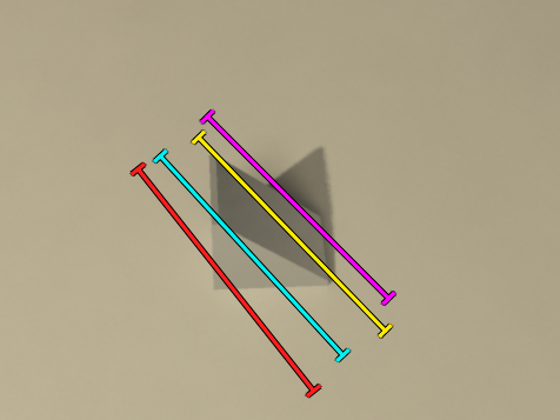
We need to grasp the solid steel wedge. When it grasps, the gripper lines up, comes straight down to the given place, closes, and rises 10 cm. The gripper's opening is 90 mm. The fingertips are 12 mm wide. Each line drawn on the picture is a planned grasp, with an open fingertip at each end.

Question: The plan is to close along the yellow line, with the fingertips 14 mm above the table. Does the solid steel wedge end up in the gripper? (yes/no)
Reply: no
